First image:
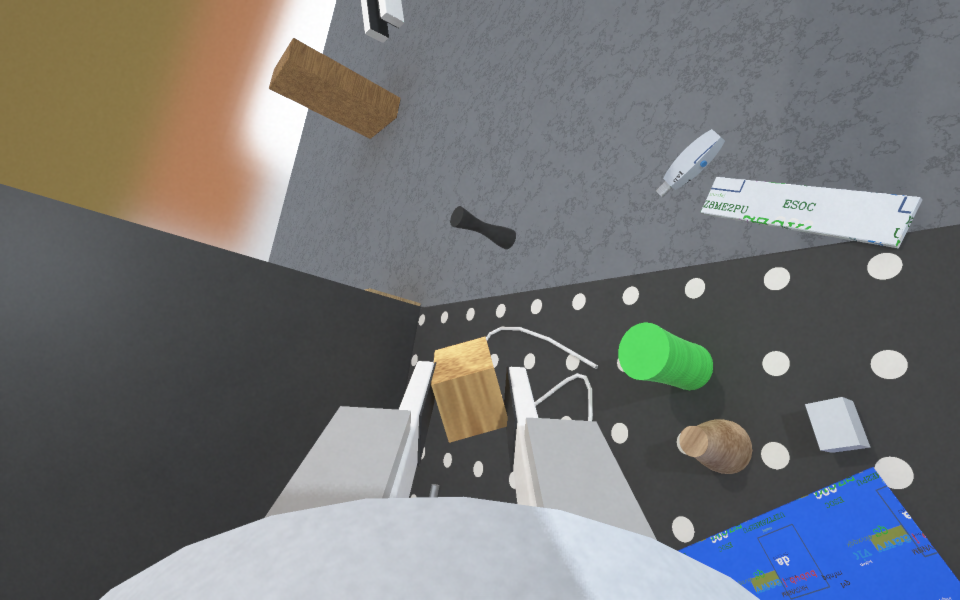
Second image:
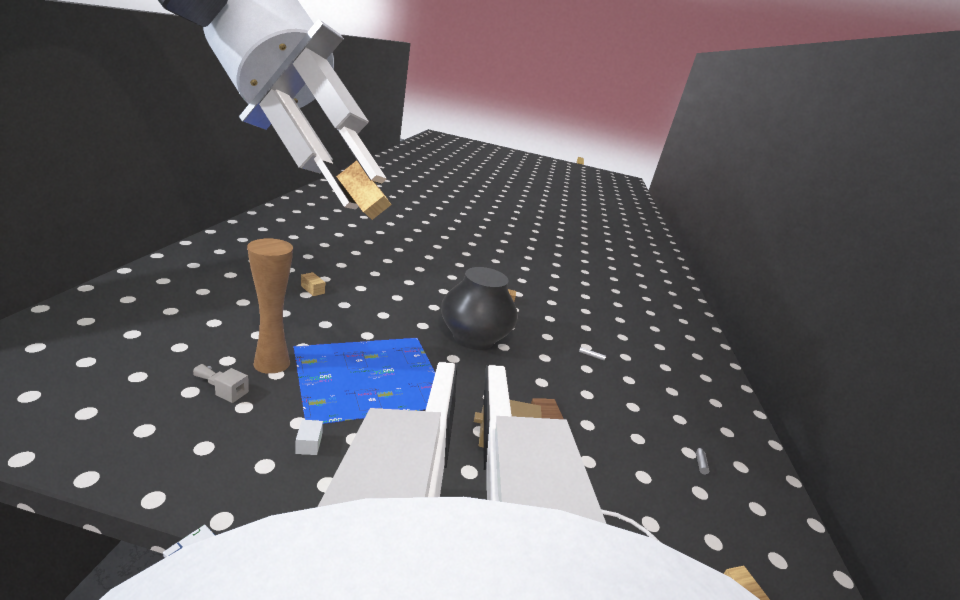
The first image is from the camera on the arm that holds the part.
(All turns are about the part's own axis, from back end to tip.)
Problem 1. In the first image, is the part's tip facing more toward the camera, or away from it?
away

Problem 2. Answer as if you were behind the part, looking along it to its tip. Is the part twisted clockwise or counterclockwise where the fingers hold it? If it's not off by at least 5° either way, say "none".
counterclockwise

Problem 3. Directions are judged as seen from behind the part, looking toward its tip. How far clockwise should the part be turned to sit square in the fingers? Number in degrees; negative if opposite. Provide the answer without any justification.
19

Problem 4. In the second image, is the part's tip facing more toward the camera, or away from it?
toward
